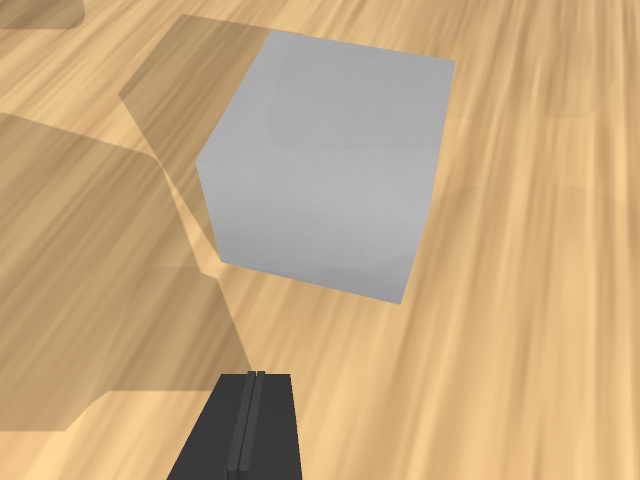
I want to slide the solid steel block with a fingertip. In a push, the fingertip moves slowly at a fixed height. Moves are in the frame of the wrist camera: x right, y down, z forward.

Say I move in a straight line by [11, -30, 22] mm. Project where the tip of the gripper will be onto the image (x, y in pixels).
[316, 236]

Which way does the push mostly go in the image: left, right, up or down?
up

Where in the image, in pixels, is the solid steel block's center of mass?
[334, 164]

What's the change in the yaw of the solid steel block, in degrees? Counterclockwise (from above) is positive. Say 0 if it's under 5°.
0
